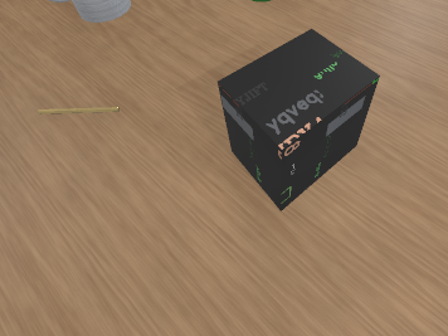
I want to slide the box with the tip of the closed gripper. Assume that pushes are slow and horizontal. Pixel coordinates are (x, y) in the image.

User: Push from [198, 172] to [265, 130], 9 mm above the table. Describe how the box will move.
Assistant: It slides, and turns clockwise by about 25° (seen from above).

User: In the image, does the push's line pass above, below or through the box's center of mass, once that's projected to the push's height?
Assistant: Above it
